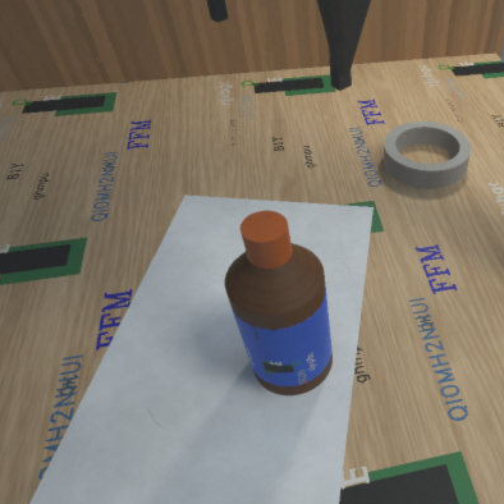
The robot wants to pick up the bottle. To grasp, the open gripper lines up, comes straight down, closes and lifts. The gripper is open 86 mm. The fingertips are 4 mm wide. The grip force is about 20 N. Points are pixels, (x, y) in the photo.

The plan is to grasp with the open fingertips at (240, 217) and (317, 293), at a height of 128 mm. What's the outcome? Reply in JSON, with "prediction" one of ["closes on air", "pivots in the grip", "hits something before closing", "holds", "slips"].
{"prediction": "holds"}
